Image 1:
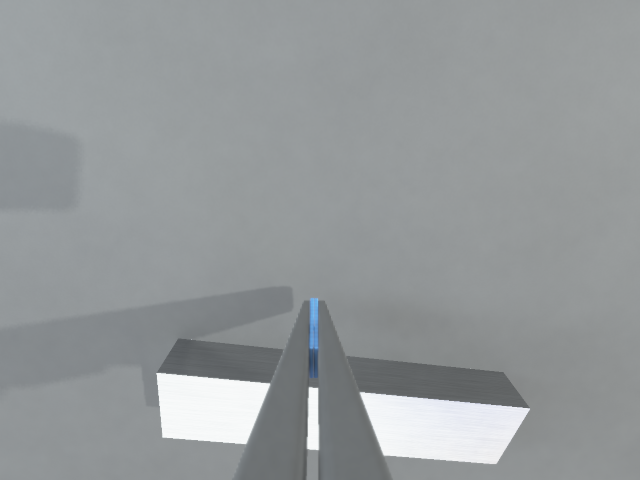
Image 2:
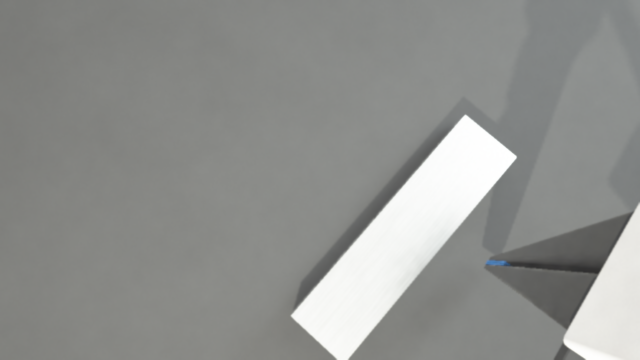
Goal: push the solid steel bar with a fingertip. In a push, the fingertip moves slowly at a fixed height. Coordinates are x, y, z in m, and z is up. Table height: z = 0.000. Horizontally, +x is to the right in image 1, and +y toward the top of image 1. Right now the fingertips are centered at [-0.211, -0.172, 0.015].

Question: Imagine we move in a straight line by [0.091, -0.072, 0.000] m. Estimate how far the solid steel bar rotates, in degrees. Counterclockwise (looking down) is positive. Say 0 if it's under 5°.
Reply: -14

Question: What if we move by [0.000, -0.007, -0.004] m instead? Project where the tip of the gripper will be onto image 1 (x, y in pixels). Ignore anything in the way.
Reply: [314, 318]
